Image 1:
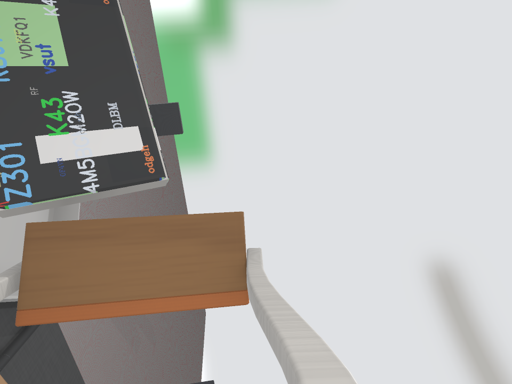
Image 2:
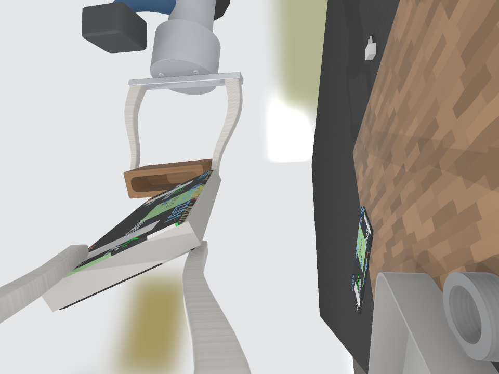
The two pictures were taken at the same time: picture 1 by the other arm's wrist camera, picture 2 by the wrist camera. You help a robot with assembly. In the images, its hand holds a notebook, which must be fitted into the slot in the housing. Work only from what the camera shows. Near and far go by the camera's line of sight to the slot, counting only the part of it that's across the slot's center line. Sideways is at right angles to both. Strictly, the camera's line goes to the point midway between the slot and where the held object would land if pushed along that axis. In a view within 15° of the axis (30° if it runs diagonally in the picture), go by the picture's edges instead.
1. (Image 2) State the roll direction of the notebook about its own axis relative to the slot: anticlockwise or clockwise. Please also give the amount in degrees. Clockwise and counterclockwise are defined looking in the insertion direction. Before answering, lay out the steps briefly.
Across its tip, its midline runs from (180, 185) to (186, 196)
Matched to the slot, that would run from (182, 184) to (184, 196)
So it's rolled about 18° anticlockwise
Final answer: 18 degrees anticlockwise
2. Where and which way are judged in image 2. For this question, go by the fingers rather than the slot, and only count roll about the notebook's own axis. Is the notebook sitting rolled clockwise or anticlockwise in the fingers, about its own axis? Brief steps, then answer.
Across its tip, its midline runs from (180, 185) to (186, 196)
Square in the fingers, that would run from (183, 184) to (184, 196)
So it's rolled about 24° anticlockwise
Final answer: anticlockwise
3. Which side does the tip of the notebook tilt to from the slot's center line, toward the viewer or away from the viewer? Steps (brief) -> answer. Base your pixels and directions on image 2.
Tip at (183, 190)
50 mm back along its center line: (167, 209)
If it were straight, that would be at (147, 212)
The difference has a component of 16.9 px toward the viewer
At about 1.44 px/mm, that's 16.9 / 1.44 = 11.7 mm
Its back end leans asin(11.7 / 50) = 14° that way, so its tip points away from the viewer
Final answer: away
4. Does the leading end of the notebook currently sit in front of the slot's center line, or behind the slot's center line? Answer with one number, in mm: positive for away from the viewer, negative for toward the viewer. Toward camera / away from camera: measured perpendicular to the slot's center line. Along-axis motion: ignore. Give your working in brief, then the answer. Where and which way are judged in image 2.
Image 2: tip at (183, 190), slot at (163, 182)
Image 1: tip at (93, 196), slot at (147, 220)
Let g be the gap along the axis, d the offset away from image 2's camera, and s the offset downward in image 2
s ≈ 13.2 mm
In image 2 it looks -10.4 mm out along the axis: 0.53 g + 0.85 d - 0.04 s = -10.4
In image 1 it looks 10.1 mm out along the axis: 0.99 g - 0.01 d - 0.12 s = 10.1
Solving: g = 11.6 mm, d = -18.9 mm
Final answer: -18.9
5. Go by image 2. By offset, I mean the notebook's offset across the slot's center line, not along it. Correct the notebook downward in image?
No
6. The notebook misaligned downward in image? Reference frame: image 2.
Yes
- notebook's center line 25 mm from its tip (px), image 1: (81, 139)
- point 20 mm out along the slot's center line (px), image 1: (148, 170)
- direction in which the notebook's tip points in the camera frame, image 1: [0.31, 0.93, -0.17]
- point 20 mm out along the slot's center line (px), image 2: (150, 188)
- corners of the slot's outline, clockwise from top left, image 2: (129, 177), (197, 171), (199, 187), (133, 192)
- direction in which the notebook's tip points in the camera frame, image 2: [-0.04, -0.20, 0.98]
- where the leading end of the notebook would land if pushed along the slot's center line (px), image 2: (189, 186)
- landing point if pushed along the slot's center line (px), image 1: (92, 225)
